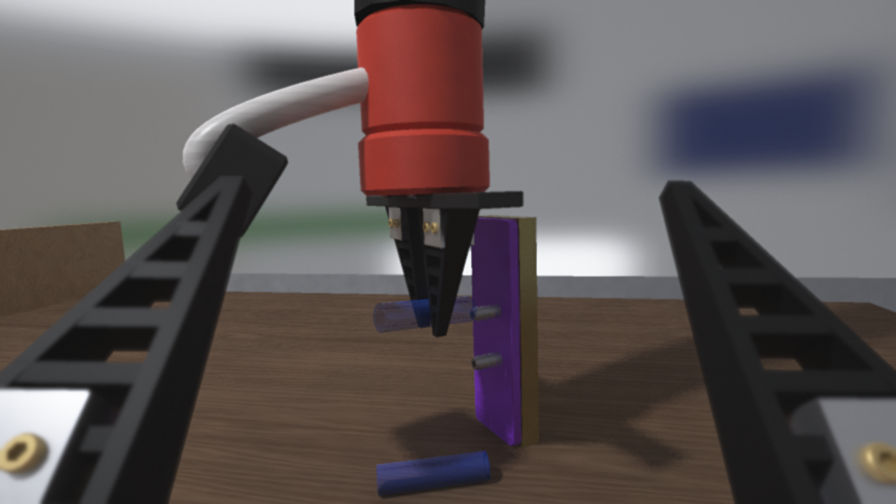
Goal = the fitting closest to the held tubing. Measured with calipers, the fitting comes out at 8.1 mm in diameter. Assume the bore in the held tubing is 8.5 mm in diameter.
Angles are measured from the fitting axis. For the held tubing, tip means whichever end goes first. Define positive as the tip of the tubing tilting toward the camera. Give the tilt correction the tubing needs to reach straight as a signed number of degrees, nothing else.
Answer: 12.2
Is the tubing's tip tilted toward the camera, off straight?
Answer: No.
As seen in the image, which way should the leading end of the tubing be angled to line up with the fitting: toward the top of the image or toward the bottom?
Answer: top
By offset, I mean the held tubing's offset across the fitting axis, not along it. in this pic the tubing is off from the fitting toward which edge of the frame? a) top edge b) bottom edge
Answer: a
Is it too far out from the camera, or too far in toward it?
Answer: Too far in toward the camera, 2.7 mm.
